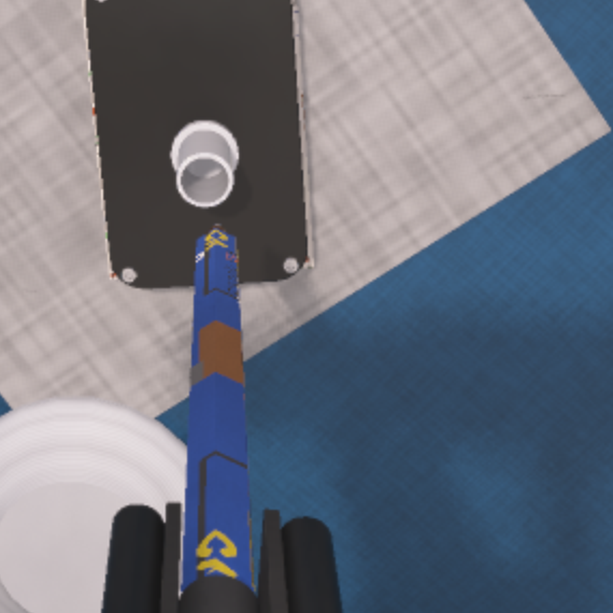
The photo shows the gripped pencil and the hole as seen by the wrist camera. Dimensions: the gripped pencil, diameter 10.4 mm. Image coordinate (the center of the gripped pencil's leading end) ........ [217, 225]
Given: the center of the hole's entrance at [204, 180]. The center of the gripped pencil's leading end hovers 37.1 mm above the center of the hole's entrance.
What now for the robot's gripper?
Shift the gripped pencil 3.0 mm to the left and 1.4 mm further from the camera. Then guide it straight in.
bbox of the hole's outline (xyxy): [180, 157, 228, 203]
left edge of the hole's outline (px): [180, 180]
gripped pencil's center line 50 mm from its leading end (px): [217, 316]
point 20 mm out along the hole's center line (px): [204, 206]
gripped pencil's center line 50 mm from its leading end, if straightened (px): [219, 318]
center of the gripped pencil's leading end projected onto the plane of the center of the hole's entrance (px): [215, 175]
